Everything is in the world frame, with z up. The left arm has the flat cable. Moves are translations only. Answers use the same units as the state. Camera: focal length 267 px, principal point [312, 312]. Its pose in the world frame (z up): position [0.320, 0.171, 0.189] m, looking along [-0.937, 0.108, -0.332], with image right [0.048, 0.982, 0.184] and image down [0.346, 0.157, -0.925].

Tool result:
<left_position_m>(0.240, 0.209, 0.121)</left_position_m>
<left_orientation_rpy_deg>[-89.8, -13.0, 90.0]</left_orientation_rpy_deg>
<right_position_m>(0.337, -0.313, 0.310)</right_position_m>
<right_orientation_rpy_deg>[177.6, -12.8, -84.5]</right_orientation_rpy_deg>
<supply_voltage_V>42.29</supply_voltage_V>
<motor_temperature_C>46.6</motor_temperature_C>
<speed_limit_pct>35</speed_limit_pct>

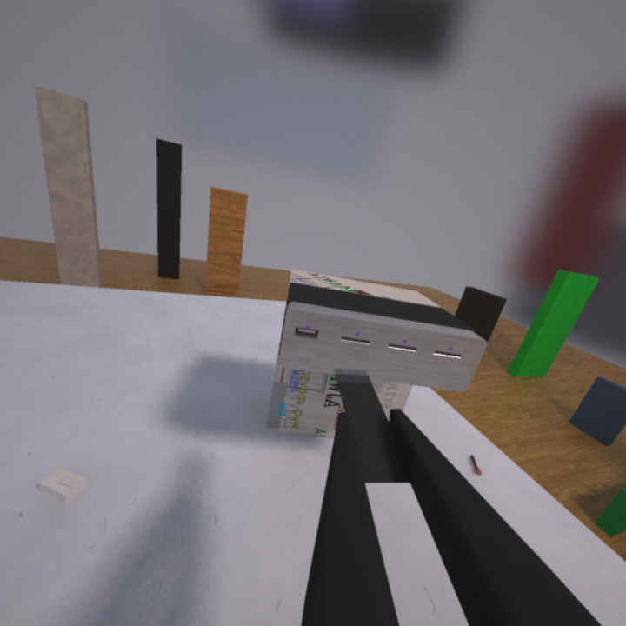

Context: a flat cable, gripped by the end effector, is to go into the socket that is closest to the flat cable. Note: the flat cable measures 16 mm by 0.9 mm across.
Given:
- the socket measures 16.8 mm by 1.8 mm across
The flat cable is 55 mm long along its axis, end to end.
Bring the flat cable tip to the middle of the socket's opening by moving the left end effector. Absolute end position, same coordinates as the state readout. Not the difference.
(0.214, 0.216, 0.125)

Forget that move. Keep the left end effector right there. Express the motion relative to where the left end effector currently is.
(0.000, 0.000, 0.000)
